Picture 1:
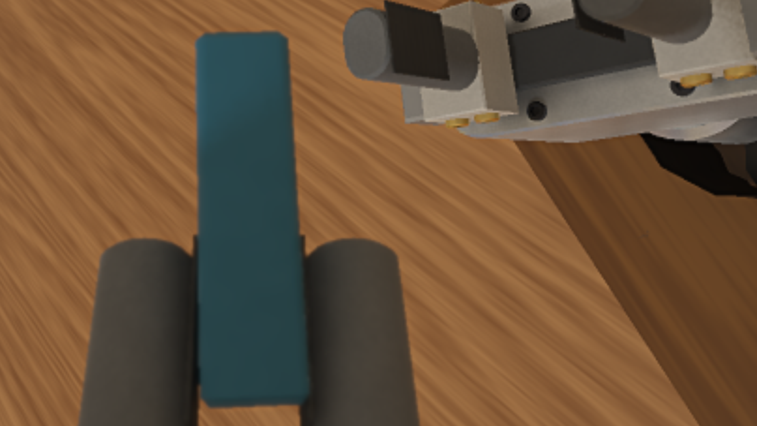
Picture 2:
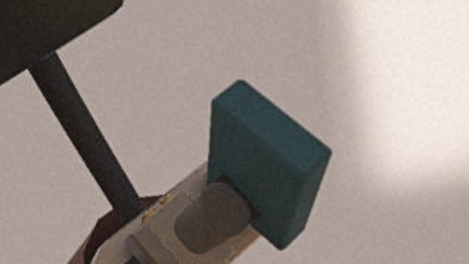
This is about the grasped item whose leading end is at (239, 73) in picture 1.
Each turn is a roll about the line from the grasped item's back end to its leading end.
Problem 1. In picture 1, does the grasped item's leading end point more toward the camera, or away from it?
Away
